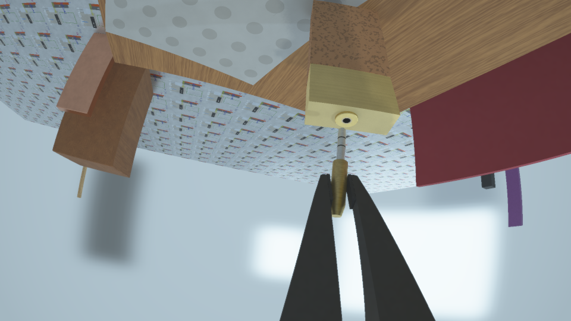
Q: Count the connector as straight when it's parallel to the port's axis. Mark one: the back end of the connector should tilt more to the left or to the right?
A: right
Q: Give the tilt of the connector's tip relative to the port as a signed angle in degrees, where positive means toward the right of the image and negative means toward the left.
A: +4°
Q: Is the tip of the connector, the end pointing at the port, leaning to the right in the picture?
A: Yes
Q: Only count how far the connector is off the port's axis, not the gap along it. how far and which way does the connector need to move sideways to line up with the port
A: 4.0 mm right
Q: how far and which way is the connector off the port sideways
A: 4.0 mm left
